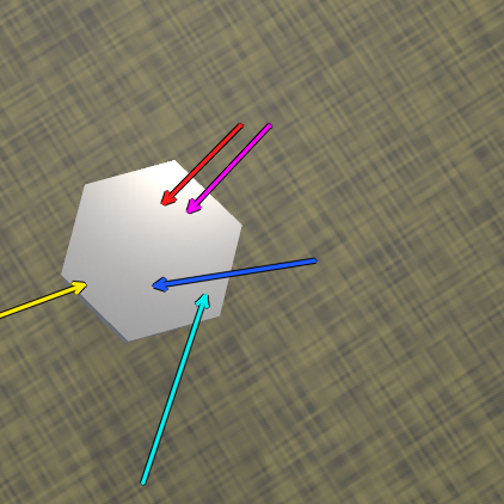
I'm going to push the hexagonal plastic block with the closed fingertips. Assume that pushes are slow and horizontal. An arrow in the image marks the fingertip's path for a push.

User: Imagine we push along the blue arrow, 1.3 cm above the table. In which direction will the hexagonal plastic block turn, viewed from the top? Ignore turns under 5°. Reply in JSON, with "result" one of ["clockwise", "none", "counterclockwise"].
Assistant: {"result": "clockwise"}
